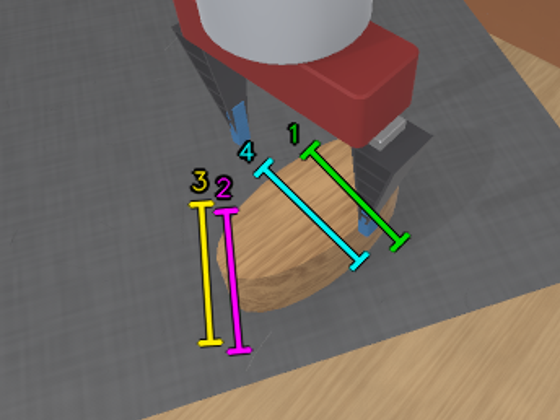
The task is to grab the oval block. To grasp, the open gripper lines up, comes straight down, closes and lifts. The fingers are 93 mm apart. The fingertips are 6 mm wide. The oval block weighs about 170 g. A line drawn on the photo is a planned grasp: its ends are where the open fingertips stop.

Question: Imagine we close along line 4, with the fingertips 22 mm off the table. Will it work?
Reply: Yes.
